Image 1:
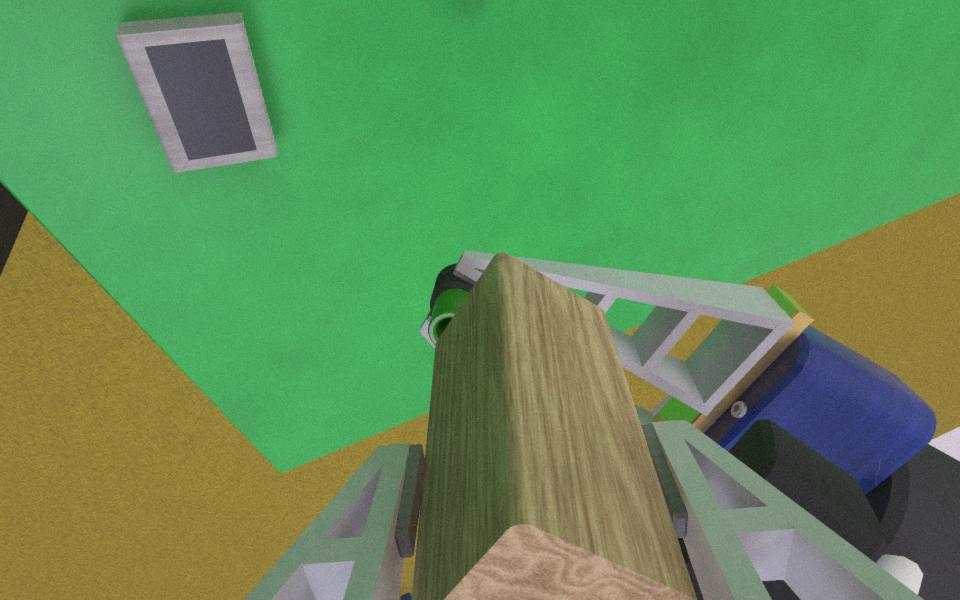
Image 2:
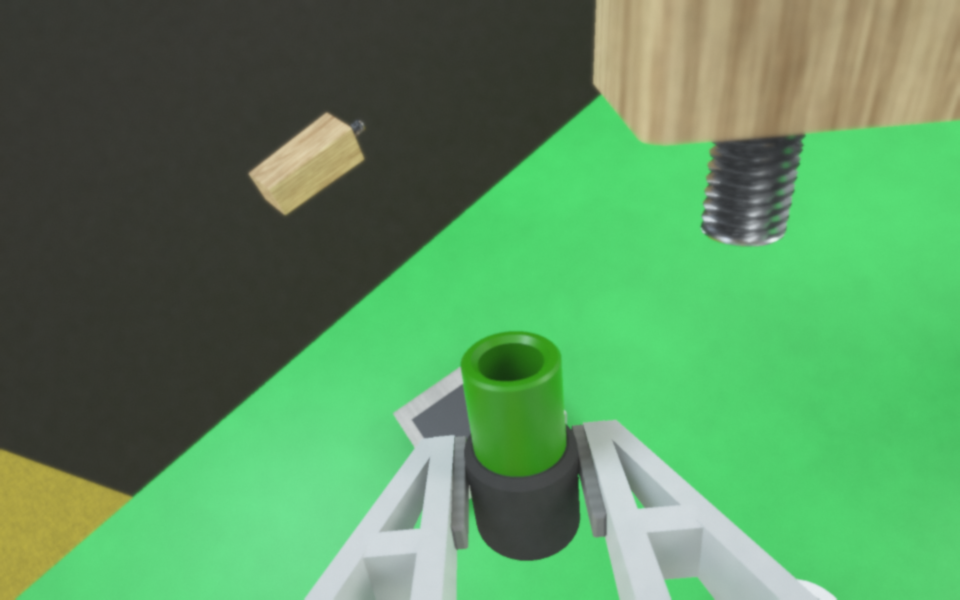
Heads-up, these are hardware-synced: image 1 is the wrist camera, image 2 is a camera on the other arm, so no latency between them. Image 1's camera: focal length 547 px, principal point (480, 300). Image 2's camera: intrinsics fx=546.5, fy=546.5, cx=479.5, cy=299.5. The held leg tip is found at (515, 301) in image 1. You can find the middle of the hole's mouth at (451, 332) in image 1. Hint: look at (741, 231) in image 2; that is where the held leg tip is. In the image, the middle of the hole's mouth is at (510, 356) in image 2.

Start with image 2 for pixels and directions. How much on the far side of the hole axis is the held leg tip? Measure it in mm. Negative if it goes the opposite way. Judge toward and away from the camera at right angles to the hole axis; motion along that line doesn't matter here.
0

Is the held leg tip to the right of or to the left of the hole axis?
Right

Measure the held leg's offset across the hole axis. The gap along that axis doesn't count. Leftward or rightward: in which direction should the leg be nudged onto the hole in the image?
Leftward

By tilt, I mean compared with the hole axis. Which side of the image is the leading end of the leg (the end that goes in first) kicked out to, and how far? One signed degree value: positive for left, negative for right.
2°

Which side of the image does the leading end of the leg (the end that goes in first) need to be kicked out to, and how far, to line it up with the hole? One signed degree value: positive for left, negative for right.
-2°

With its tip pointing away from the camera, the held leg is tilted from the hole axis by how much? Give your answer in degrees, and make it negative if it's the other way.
2
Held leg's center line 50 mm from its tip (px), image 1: (531, 457)
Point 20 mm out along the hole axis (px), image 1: (442, 375)
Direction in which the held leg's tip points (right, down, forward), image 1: [0.01, -0.46, 0.89]
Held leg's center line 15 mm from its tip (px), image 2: (767, 70)
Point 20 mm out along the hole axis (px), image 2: (493, 205)
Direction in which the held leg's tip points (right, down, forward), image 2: [0.10, 0.85, 0.51]
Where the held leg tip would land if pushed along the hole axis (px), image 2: (725, 364)
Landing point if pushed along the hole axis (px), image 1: (515, 271)

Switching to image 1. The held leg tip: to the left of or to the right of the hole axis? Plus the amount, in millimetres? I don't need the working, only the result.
Right, 15 mm
